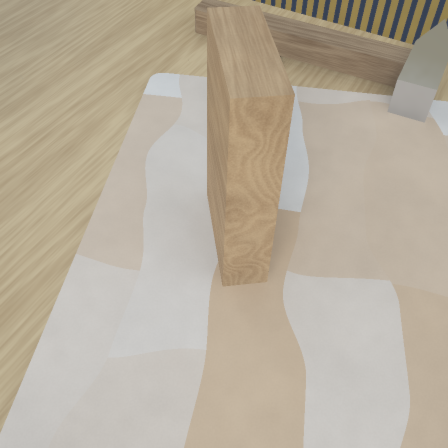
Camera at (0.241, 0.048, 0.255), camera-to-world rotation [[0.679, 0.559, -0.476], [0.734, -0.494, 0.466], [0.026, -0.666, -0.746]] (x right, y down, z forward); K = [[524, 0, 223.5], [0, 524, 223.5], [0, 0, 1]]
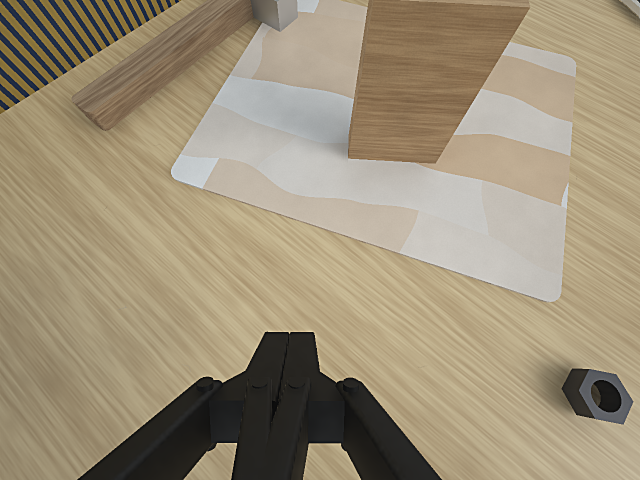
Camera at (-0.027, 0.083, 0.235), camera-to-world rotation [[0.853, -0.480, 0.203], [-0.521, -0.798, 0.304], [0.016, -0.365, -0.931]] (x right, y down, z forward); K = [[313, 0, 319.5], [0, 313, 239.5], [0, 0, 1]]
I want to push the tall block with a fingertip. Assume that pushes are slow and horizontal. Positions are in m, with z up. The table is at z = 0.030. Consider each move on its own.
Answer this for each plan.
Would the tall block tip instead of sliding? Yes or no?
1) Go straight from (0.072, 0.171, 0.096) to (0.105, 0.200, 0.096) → Yes
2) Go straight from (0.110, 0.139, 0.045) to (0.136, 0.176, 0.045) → No
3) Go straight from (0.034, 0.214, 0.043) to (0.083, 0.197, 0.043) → No
